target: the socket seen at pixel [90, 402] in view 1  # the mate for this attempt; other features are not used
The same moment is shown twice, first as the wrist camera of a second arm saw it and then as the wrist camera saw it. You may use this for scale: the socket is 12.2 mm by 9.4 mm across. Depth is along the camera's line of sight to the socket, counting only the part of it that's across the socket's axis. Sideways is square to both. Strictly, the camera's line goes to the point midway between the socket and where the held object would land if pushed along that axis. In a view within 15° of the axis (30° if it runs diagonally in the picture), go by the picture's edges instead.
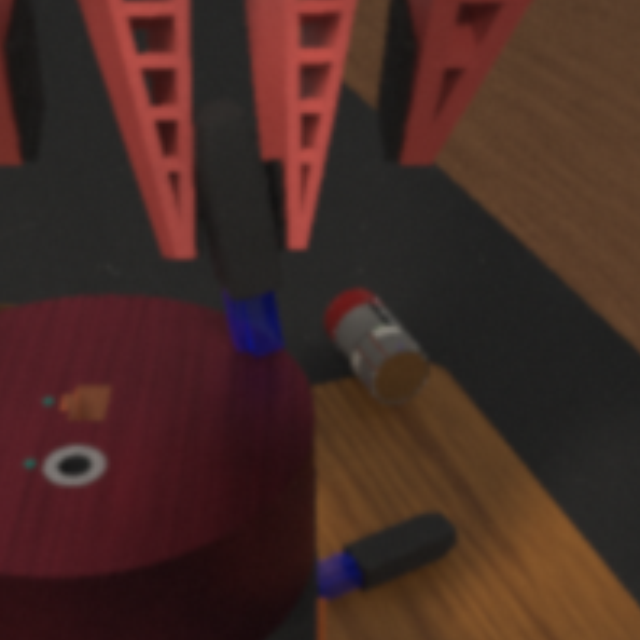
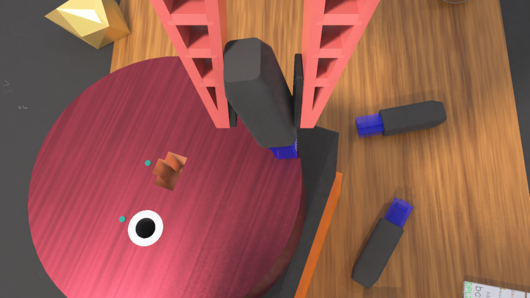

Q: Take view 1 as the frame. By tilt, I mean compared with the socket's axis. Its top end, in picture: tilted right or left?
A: left
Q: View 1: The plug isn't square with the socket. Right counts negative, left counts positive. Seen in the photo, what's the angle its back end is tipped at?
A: 8°
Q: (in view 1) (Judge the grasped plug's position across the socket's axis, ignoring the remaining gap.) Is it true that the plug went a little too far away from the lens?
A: Yes
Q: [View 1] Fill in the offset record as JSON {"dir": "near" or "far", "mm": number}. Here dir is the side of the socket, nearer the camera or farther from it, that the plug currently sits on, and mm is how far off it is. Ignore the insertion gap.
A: {"dir": "far", "mm": 17.3}
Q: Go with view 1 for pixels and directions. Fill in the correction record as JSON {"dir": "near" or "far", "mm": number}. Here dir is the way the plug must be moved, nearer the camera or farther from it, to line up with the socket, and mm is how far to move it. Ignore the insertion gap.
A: {"dir": "near", "mm": 17.3}
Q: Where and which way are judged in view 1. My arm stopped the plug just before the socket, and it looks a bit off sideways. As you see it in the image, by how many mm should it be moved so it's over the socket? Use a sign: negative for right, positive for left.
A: +36.3 mm
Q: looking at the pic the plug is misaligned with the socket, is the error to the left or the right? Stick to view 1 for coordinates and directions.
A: to the right
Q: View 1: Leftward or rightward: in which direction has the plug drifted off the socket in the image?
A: Rightward
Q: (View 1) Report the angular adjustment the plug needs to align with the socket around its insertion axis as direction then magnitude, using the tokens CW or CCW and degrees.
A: CW 21
